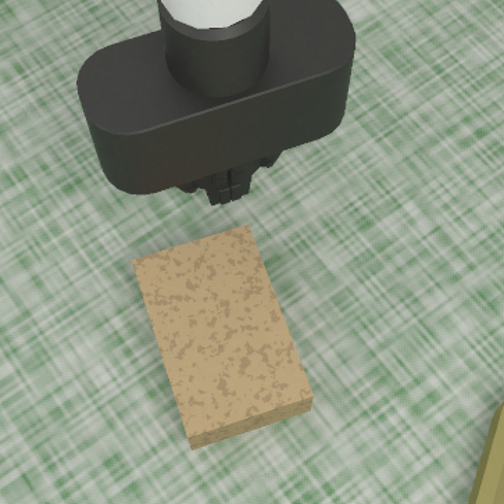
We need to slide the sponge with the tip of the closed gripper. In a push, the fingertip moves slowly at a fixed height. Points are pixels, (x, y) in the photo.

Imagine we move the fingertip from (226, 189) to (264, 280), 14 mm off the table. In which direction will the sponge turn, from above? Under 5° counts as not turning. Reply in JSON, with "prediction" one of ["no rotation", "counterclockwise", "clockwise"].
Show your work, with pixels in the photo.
In the photo, it goes mostly down.
The center of mass is at (220, 335).
The push's line passes right of the center of mass.
Pushing down, right of the center of mass, turns it clockwise.
Answer: {"prediction": "clockwise"}
